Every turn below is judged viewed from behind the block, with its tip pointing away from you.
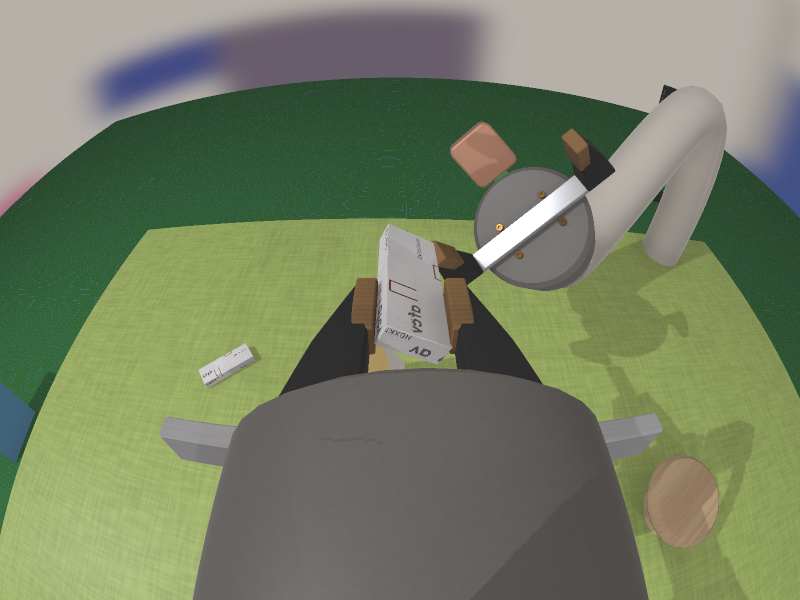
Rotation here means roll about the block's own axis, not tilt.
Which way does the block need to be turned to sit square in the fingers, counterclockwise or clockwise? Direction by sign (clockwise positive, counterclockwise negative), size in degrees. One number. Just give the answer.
-27
